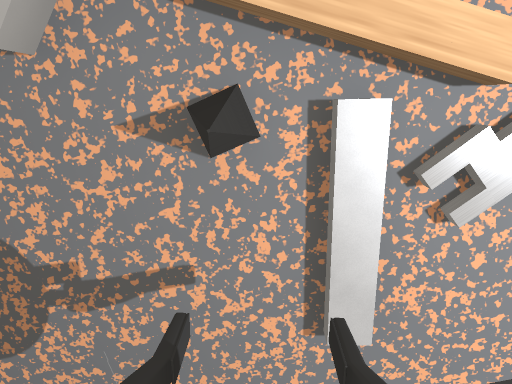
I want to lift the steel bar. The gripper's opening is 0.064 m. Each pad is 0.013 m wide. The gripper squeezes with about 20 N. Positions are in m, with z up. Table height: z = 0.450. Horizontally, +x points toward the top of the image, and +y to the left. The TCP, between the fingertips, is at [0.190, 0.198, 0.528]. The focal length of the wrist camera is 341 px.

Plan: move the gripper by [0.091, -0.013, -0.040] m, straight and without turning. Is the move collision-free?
No
